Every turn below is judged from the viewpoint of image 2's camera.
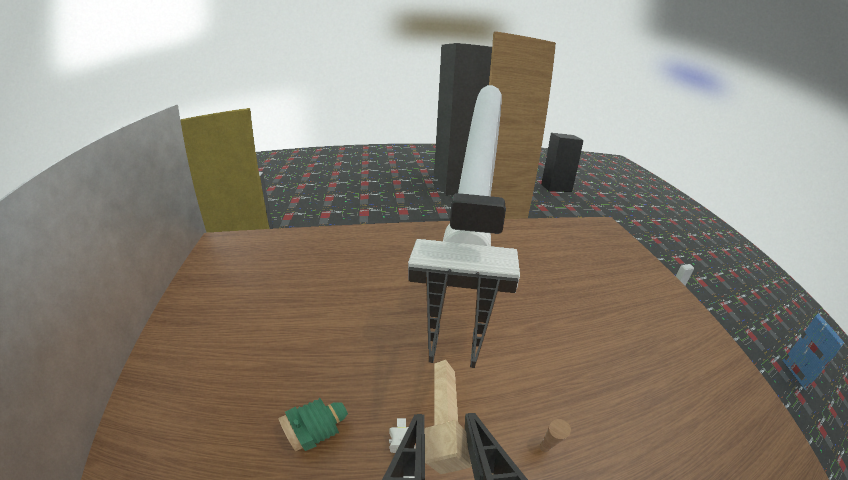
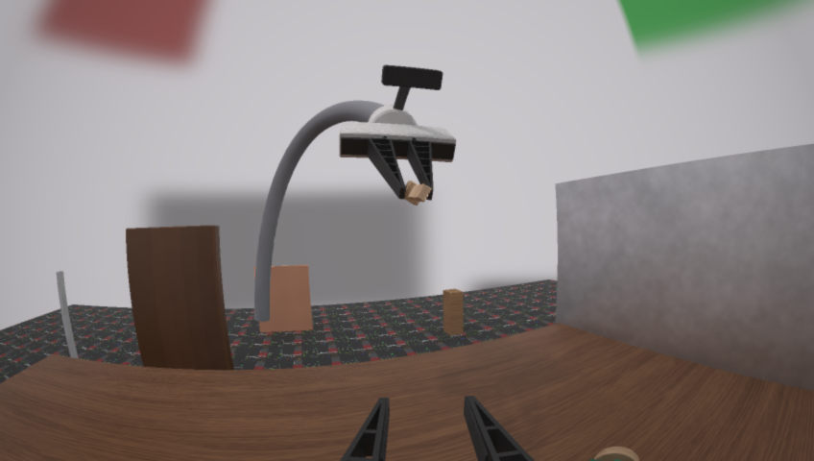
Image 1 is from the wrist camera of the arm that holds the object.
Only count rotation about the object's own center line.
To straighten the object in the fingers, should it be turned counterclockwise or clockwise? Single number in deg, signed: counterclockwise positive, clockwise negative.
28.8
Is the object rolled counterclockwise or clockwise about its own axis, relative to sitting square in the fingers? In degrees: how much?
28.8° clockwise
